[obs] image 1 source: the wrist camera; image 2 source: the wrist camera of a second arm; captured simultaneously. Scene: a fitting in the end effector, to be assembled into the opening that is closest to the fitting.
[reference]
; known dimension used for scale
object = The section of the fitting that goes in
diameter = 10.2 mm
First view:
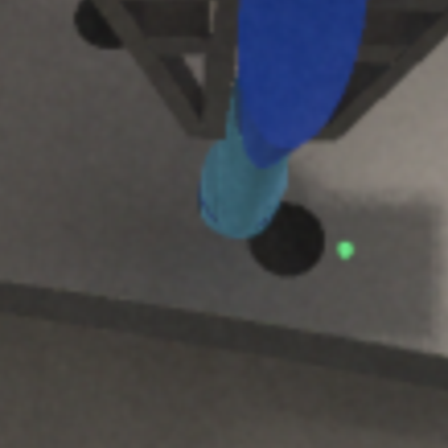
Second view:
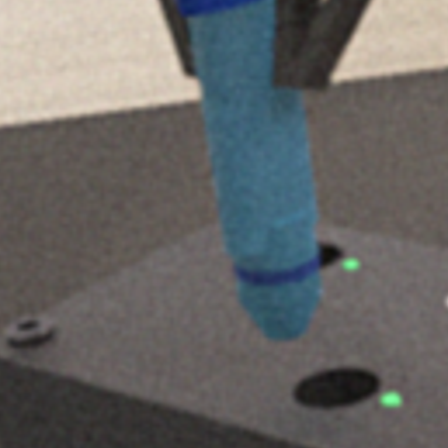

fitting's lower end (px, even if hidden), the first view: (233, 211)
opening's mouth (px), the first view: (286, 239)
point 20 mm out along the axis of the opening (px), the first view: (304, 194)
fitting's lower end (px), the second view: (285, 331)
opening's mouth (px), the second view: (337, 387)
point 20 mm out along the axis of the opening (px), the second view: (314, 236)
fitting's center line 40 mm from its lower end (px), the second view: (241, 11)
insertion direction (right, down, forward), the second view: [0.08, 0.87, 0.48]
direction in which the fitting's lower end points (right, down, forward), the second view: [0.05, 0.86, 0.51]
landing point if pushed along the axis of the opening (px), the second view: (292, 371)
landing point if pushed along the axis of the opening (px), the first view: (231, 223)
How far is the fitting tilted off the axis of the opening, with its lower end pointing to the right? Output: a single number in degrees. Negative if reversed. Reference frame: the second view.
-1
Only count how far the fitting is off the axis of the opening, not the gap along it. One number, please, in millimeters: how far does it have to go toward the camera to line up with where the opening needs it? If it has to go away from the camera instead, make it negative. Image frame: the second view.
+6.1 mm
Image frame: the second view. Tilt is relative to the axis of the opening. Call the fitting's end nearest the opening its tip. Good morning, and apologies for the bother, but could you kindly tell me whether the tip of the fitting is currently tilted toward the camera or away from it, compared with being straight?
Away
